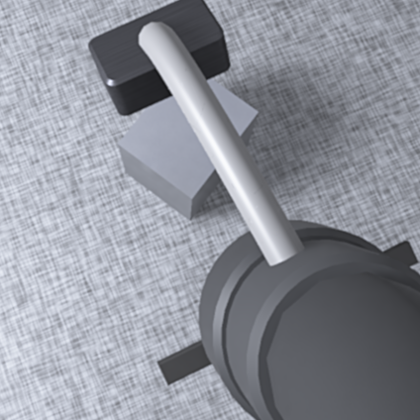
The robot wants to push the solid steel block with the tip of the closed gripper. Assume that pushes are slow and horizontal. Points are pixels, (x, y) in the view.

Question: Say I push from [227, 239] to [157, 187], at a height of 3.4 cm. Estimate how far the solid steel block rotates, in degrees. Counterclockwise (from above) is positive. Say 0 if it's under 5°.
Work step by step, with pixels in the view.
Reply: In the view, it goes mostly left.
The center of mass is at [187, 144].
The push's line passes below the center of mass.
Pushing left, below the center of mass, turns it clockwise.
Answer: -30
